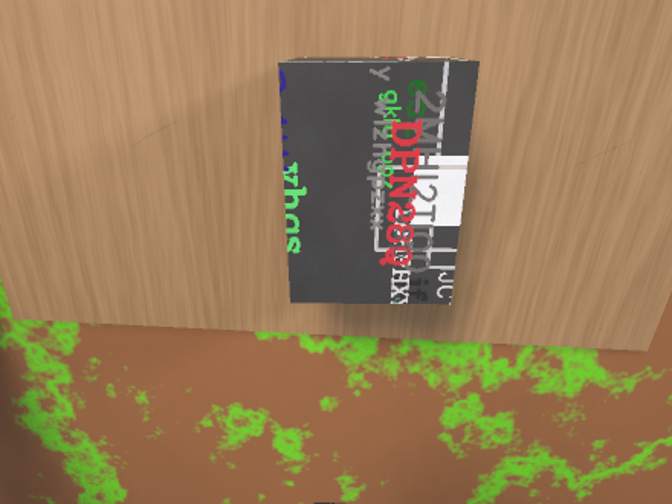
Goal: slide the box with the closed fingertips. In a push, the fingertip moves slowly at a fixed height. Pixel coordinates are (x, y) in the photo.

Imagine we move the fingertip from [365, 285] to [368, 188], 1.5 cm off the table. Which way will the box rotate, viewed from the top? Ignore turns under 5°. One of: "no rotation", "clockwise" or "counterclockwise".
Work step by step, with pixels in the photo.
In the photo, it goes mostly up.
The center of mass is at [370, 175]. Projected to the push's height, it's at [368, 165].
The push's line passes through the center of mass.
Pushing up, through the center of mass, slides it with almost no turn.
Answer: no rotation
